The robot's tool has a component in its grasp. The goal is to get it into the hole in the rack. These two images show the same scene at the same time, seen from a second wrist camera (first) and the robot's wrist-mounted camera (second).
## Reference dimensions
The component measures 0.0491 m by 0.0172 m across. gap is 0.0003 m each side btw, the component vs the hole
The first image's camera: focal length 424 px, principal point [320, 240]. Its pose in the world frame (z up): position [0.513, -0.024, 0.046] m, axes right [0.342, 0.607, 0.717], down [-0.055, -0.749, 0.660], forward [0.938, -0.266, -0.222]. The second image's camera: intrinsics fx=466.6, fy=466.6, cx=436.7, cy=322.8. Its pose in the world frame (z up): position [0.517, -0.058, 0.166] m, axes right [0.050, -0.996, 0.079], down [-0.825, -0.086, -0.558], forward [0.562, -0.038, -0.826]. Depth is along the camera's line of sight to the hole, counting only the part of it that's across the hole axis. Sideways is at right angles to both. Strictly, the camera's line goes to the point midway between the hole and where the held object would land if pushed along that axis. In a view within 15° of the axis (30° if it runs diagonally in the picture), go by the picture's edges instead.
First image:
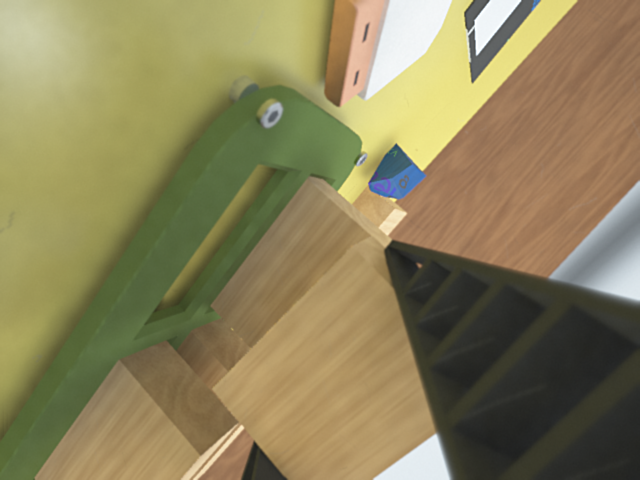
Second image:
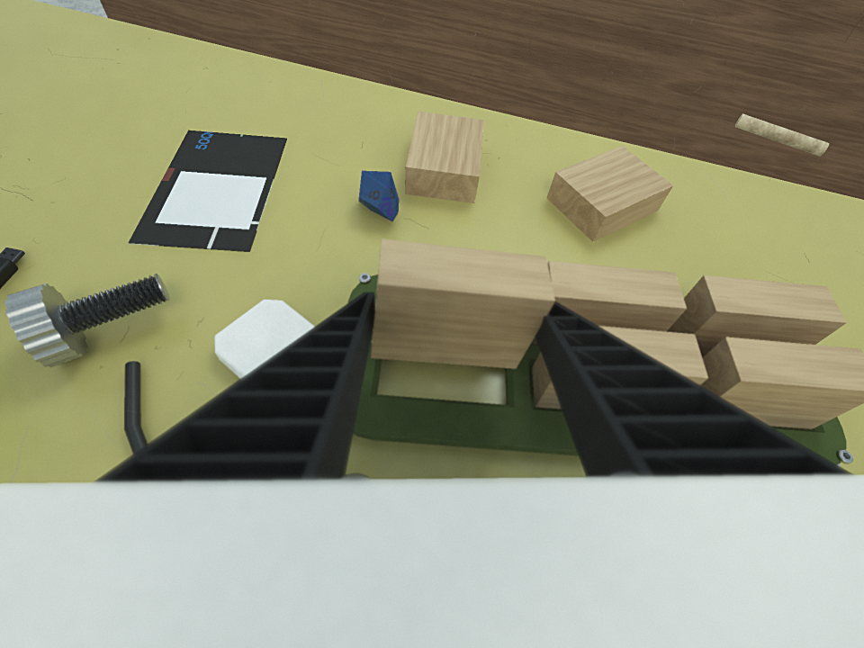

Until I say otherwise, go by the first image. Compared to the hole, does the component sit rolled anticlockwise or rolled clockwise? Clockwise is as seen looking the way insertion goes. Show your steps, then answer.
Across its leading end, its midline runs from [231, 373] to [363, 240]
Matched to the hole, that would run from [228, 375] to [364, 239]
So it's rolled about 3° anticlockwise
Answer: anticlockwise
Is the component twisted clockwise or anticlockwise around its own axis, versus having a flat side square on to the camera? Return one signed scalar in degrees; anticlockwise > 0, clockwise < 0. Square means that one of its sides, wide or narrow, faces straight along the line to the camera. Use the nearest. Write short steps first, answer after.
Across its leading end, its midline runs from [231, 373] to [363, 240]
Square to the camera, that would run from [210, 387] to [367, 242]
So it's rolled about 29° anticlockwise
Answer: 29
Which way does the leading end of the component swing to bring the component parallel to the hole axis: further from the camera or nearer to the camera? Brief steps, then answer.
If it were straight, the component would be seen about 81° from end-on
It's seen about 85° from end-on
Its rear end leans 85 - 81 = 4° further from the camera, so its leading end points nearer to the camera
Answer: further
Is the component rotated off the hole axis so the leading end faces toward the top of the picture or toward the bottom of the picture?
up
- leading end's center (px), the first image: [291, 312]
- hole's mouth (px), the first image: [219, 253]
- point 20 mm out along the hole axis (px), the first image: [276, 310]
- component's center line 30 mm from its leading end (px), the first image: [382, 412]
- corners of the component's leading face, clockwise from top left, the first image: [352, 245], [372, 235], [248, 360], [211, 388]
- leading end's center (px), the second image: [444, 342]
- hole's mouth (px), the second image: [444, 376]
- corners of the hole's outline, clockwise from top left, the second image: [381, 350], [507, 361], [508, 402], [376, 392]
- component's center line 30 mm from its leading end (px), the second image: [462, 285]
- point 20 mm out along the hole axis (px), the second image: [449, 349]
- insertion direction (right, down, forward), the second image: [-0.08, 0.56, 0.83]
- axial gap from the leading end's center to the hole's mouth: 22.9 mm
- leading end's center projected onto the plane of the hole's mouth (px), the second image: [438, 373]
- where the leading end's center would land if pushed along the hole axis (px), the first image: [226, 247]
